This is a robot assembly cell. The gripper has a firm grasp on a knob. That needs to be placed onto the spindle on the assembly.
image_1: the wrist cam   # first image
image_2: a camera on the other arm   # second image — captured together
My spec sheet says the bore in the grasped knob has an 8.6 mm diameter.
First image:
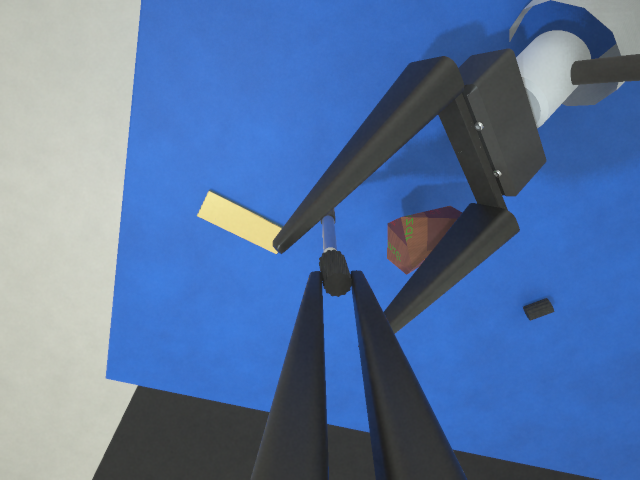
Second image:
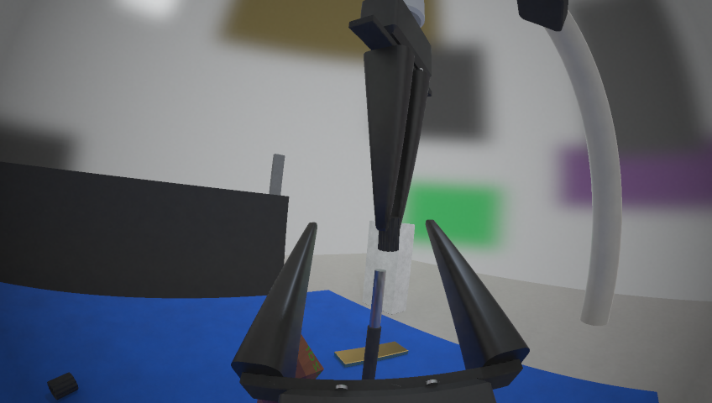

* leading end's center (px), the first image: (331, 260)
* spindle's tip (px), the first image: (330, 253)
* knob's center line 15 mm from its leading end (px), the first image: (335, 276)
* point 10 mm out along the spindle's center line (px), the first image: (331, 262)
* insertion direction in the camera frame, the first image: [-0.01, -0.47, 0.88]
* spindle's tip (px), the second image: (380, 270)
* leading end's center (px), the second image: (388, 249)
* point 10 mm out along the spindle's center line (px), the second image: (381, 256)
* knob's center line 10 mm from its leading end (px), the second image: (388, 235)
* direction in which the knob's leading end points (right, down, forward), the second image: [-0.04, 1.00, 0.03]
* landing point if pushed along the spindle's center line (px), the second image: (386, 271)
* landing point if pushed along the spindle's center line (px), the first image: (330, 246)
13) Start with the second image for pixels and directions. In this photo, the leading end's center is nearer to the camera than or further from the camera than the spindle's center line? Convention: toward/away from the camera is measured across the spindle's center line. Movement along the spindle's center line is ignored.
nearer
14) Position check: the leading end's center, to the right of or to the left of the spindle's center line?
right
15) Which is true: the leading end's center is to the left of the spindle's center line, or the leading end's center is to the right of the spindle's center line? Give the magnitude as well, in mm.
4.0 mm right
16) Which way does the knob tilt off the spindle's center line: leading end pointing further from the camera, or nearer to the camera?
further
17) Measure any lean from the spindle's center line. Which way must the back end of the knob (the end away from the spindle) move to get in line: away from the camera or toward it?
Away from the camera
